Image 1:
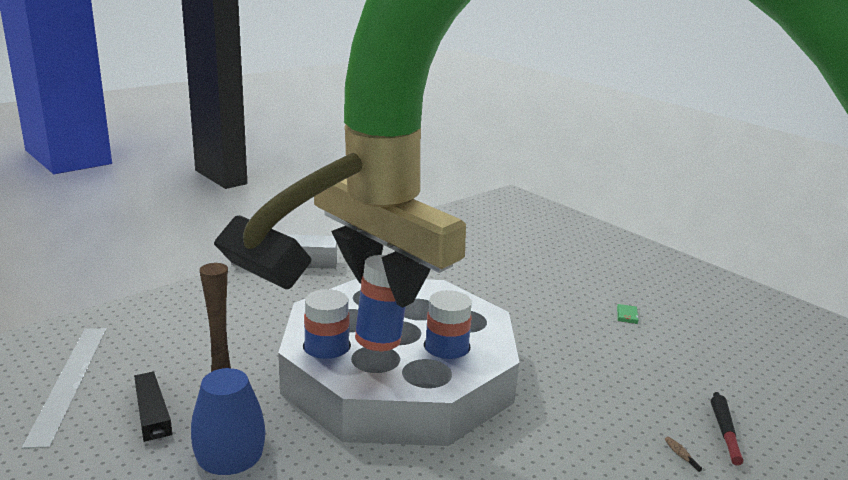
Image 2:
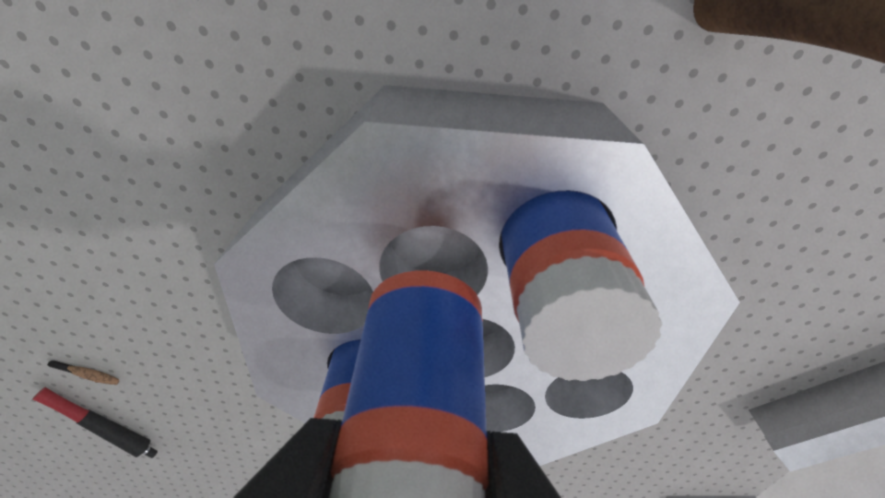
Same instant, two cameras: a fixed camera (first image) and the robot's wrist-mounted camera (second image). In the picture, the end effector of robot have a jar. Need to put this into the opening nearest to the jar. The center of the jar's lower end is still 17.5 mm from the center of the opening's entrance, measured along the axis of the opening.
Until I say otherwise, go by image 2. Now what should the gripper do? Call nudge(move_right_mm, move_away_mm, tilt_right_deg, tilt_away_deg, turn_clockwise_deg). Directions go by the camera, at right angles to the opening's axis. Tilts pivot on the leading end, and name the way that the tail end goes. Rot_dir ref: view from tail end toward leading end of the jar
nudge(1.6, 0.1, 0, -6, 0)
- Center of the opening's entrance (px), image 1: x=375, y=358
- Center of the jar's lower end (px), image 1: x=377, y=341
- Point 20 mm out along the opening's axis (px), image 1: x=376, y=337
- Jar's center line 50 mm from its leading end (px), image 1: x=385, y=283
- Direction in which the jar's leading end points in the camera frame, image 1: [-0.14, 0.93, 0.35]
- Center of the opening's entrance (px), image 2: x=433, y=271
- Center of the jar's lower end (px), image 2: x=426, y=305
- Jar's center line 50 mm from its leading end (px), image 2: x=410, y=470
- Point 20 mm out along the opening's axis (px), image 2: x=430, y=311
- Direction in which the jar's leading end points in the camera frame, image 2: [0.04, -0.67, 0.74]
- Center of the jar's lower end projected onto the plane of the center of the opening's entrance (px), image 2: x=429, y=271
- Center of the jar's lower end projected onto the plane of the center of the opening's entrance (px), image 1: x=377, y=359
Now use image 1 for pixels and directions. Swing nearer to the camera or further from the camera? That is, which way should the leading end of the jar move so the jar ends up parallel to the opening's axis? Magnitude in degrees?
Further, 4 degrees
